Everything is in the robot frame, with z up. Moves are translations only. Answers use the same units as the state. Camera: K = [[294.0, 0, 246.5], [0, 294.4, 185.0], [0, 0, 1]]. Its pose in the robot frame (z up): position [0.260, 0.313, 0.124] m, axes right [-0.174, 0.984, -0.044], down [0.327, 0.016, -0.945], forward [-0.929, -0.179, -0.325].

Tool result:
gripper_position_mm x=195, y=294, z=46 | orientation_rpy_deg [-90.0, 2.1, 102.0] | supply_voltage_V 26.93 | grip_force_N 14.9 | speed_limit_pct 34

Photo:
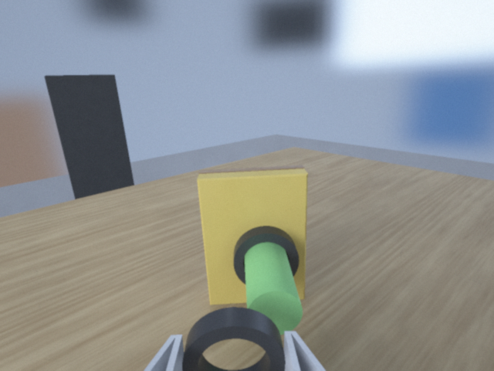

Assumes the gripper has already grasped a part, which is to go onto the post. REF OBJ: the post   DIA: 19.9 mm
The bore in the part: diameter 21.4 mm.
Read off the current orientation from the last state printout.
[-90.0, 2.1, 102.0]
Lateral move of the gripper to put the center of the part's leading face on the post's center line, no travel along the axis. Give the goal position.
x=192, y=308, z=46
